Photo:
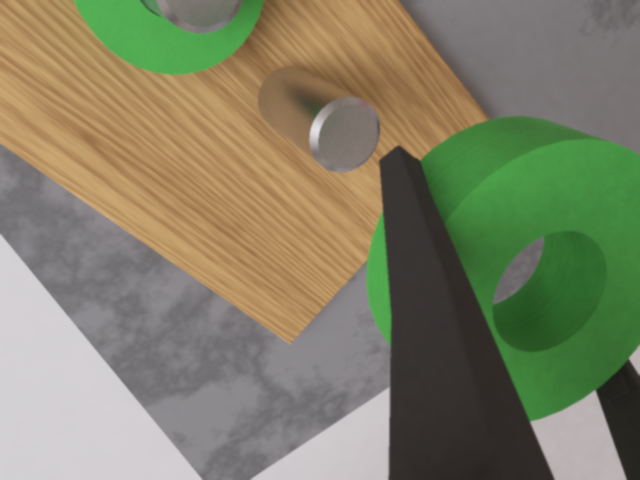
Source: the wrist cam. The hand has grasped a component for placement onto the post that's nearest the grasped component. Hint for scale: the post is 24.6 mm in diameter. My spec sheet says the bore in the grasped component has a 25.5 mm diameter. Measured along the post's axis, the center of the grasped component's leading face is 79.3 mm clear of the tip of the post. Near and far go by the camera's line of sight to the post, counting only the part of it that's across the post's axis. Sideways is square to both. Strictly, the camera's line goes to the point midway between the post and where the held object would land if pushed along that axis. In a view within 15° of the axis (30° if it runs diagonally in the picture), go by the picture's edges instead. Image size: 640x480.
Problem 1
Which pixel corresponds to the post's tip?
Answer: [348, 137]
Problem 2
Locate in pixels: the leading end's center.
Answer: [493, 253]
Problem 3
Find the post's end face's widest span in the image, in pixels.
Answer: 66 px
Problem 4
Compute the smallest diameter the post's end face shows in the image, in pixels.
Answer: 56 px
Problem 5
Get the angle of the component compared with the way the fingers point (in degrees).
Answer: 25.9 degrees
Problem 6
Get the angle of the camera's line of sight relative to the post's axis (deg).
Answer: 30.3 degrees
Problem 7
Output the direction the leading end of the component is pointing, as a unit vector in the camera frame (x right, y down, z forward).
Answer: [-0.33, -0.37, 0.87]
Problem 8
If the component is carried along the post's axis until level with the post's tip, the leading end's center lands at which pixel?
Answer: [340, 147]
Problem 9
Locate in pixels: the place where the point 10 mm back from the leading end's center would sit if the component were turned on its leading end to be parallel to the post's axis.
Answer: [523, 273]
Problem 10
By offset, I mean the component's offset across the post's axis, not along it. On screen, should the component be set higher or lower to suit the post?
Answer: higher
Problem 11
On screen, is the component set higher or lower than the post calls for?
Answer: lower
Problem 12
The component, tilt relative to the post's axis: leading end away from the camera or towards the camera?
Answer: away
